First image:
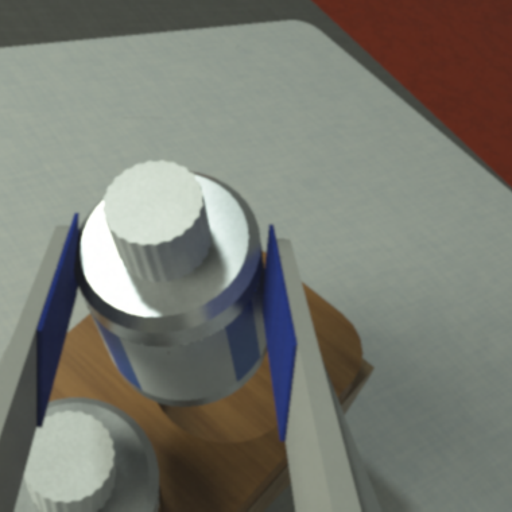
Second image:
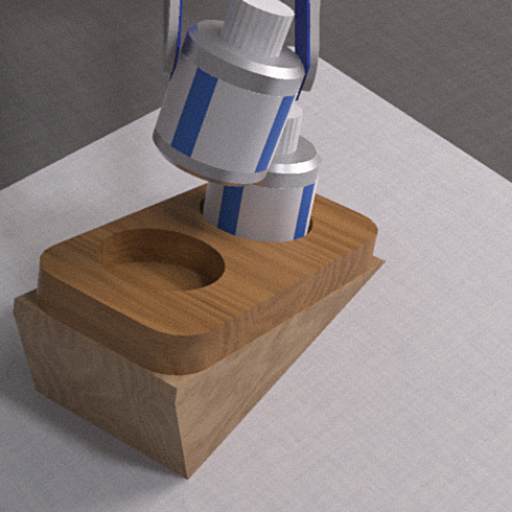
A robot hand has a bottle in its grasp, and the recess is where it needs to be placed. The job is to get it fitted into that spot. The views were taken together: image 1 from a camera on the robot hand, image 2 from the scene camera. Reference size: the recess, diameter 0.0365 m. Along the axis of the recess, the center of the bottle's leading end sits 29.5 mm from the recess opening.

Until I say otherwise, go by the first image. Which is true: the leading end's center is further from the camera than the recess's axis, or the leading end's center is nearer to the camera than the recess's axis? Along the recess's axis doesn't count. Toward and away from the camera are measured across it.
Nearer
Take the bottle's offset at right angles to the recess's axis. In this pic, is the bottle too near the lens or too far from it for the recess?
Too near
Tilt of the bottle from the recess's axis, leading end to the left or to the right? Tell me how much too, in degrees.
10 deg right
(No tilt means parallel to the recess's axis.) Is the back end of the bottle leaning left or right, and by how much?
Left, 10°
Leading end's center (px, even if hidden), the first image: (190, 332)
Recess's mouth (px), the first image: (224, 367)
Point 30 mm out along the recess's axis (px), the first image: (235, 307)
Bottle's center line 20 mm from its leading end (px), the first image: (176, 285)
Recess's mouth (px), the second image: (161, 258)
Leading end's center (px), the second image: (207, 160)
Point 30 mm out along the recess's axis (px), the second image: (175, 163)
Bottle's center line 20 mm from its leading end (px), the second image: (230, 96)
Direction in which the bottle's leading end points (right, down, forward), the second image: [-0.37, 0.84, 0.39]
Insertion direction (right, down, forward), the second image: [-0.20, 0.87, 0.45]
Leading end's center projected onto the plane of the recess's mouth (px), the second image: (193, 251)
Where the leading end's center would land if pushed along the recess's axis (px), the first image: (184, 389)
